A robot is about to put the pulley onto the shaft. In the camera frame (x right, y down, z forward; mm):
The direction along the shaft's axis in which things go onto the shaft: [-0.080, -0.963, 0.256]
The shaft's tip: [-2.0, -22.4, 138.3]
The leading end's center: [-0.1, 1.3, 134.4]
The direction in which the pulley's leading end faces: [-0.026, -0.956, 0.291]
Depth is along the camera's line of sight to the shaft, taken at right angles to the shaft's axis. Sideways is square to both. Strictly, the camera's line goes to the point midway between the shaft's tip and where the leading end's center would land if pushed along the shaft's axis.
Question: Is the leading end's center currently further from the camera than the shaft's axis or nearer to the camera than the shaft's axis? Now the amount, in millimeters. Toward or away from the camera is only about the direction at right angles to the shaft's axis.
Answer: 2.3 mm further

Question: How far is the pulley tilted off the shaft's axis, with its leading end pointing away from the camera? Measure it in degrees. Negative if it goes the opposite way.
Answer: 2

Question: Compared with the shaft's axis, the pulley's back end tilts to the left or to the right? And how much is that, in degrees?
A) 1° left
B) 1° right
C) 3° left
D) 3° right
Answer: C
